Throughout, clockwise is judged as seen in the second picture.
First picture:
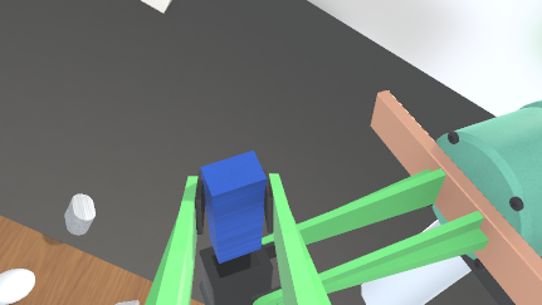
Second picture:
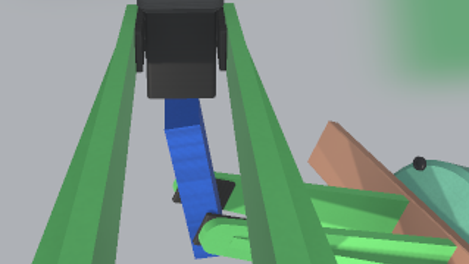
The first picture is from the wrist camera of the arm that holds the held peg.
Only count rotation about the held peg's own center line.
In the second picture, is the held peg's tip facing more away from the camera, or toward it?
toward
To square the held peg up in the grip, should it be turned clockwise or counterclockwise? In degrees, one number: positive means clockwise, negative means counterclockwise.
-18.9
